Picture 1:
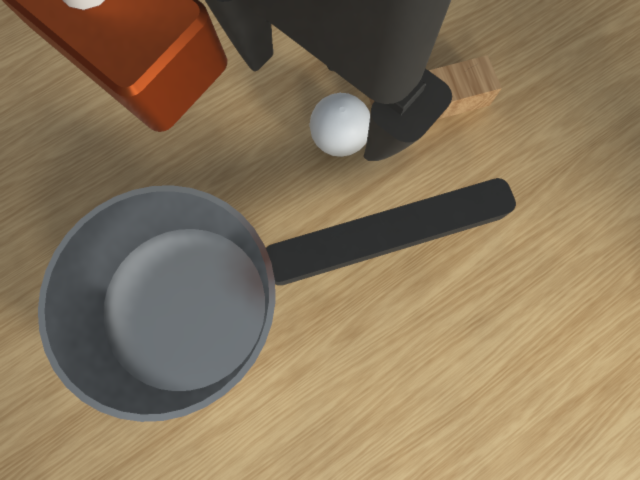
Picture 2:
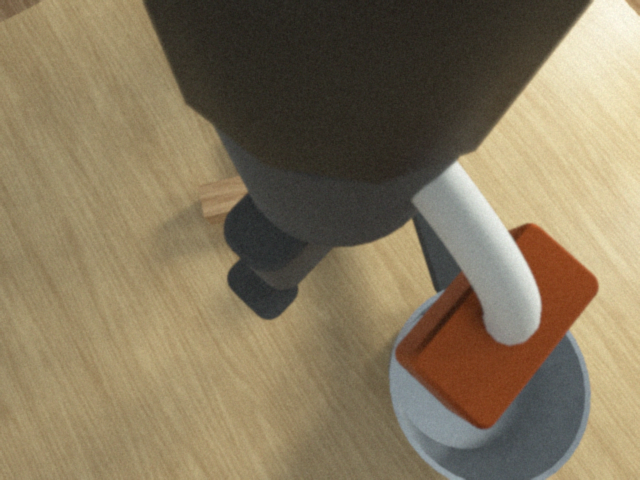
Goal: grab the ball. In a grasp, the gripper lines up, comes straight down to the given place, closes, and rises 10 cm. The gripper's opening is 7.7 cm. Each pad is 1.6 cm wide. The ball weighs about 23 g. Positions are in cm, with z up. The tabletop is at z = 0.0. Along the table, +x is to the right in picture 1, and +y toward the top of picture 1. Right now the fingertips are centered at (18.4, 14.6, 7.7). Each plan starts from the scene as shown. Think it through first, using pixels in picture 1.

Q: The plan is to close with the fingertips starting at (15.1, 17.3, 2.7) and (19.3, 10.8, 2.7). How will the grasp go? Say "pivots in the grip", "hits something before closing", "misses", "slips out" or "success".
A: Open fingertips: (267, 107) and (330, 199)
Their height above the table: 2.7 cm
Way in: clear.
Between the pads: nothing. They close 0.8 cm to the side of it.
Answer: misses

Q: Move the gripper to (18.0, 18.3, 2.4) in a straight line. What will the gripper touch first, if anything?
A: Path of the gripper's tip: (317, 104) to (311, 94)
Height above the table: 7.7 cm to 2.4 cm
After 5.3 cm, a finger hits the ball at (362, 127).
Answer: The ball

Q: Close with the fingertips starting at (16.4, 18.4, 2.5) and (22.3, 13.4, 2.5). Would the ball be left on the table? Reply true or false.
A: Open fingertips: (287, 93) and (376, 162)
Their height above the table: 2.5 cm
Way in: clear.
The fingers overlap it by 1.6 cm from their tips.
Width at the pads: 3.9 cm
Once gripped, the pads press on it about 10° from head-on.
Weight: about 23 g
Center of mass: (340, 125), 0.7 cm horizontally from the middle of where it's gripped
The pads can hold that.
Answer: false

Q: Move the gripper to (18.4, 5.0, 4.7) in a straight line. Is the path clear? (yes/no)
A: Path of the gripper's tip: (317, 104) to (317, 285)
Height above the table: 7.7 cm to 4.7 cm
After 8.7 cm, a finger hits the pan at (246, 221).
Answer: no
